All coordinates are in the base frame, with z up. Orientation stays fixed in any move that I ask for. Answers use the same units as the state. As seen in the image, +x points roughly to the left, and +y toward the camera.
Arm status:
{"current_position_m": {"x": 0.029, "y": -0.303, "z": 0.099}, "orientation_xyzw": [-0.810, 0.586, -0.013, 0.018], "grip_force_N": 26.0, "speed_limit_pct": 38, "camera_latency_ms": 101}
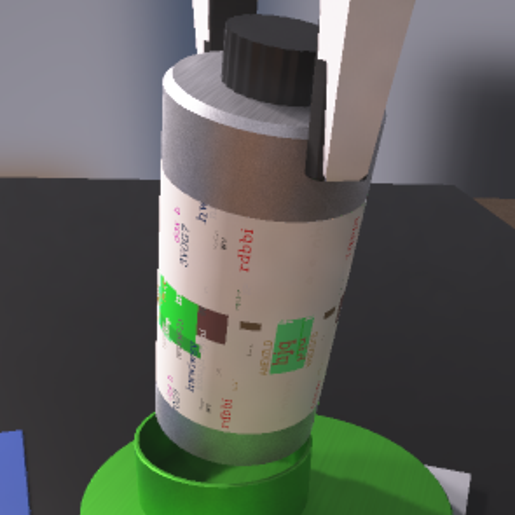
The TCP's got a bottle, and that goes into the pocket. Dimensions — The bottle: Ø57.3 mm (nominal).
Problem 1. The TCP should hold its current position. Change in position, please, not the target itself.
{"x": 0.000, "y": 0.000, "z": 0.000}
